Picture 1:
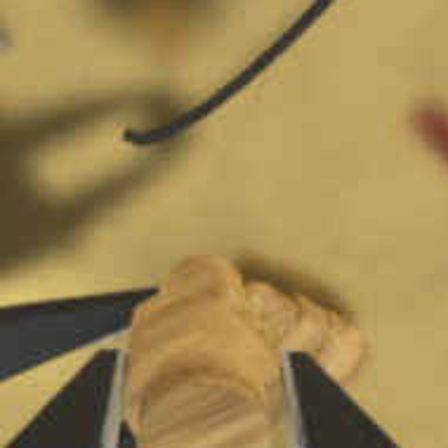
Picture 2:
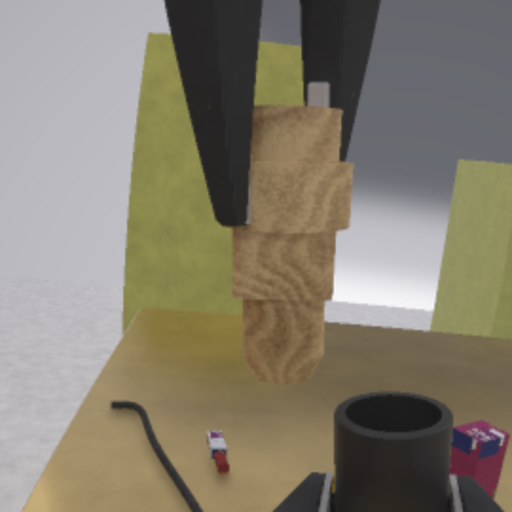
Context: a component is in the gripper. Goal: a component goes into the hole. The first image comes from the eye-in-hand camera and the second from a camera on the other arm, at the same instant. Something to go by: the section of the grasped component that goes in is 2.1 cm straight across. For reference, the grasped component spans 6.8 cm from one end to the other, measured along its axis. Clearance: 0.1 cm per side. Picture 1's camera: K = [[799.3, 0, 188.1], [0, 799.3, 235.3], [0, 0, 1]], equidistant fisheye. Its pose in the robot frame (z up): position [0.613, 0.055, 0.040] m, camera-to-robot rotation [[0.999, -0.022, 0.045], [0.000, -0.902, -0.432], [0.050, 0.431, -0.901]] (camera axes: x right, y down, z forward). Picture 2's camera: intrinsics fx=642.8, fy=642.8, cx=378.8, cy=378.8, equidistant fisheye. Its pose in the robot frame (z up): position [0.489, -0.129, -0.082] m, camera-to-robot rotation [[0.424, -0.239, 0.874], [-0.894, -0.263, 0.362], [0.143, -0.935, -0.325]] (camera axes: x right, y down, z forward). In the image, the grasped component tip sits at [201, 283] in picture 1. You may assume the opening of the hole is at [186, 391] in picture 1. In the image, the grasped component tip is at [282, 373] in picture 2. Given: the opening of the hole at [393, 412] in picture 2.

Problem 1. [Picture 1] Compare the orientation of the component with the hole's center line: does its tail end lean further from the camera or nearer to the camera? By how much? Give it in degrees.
2° further
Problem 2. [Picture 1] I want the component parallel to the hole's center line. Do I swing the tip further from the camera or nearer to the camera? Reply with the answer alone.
Further
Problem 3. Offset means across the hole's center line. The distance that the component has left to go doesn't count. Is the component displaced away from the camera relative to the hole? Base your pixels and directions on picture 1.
No
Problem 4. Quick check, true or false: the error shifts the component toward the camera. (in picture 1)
True
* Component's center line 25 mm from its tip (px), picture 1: [202, 330]
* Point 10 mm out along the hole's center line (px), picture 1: [185, 410]
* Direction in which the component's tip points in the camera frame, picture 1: [0.01, -0.37, 0.93]
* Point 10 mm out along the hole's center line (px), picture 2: [395, 372]
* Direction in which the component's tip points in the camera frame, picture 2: [-0.06, 0.93, 0.35]
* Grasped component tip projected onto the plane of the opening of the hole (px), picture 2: [282, 383]
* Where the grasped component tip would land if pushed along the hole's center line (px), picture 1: [201, 279]
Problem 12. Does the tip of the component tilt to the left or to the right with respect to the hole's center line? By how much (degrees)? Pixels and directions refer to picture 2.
2° left
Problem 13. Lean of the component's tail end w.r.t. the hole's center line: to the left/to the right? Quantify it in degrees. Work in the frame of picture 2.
2° right
